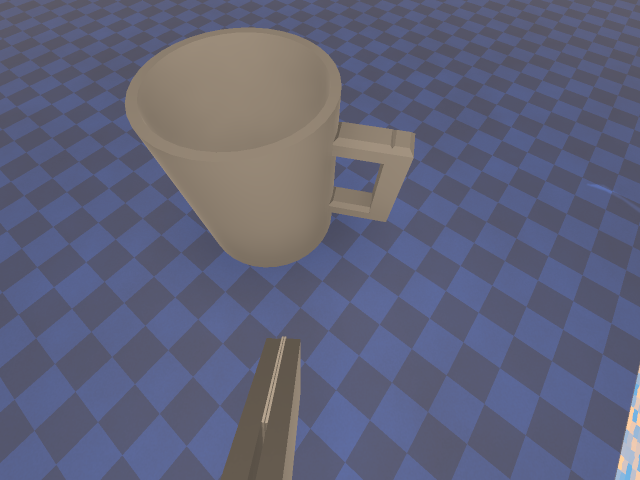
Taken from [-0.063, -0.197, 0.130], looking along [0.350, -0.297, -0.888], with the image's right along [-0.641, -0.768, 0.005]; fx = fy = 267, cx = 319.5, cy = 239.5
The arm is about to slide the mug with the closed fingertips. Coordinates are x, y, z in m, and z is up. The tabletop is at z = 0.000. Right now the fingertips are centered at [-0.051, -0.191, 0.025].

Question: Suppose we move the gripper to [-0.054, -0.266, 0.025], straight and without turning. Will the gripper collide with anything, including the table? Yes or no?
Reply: No
